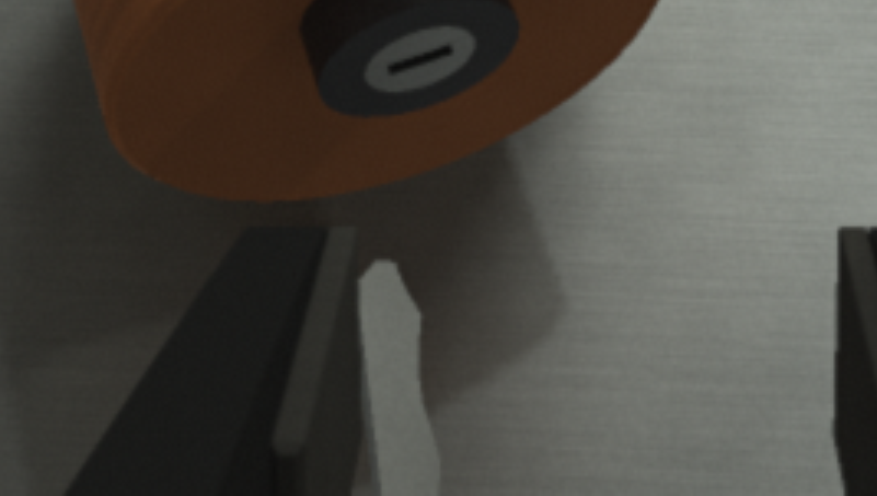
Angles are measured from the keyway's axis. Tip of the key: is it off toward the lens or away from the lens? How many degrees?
Away from the lens, 7°
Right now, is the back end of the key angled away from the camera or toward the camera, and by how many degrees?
Toward the camera, 7 degrees
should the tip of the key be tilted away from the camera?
no
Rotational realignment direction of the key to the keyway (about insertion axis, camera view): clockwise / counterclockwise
counterclockwise
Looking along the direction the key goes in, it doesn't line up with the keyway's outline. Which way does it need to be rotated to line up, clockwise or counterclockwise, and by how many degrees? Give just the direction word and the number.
counterclockwise 27
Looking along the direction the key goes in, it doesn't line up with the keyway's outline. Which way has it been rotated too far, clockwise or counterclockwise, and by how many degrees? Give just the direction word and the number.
clockwise 27
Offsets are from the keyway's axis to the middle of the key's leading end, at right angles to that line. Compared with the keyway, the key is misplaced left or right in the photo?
Left
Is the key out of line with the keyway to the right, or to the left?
left
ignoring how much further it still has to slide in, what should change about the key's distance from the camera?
make it closer
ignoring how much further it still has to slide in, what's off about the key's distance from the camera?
it's too far
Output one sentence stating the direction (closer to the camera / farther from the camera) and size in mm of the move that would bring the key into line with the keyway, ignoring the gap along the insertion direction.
Move it 1.9 mm closer to the camera.
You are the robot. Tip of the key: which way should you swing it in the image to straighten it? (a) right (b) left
b
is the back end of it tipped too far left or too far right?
left
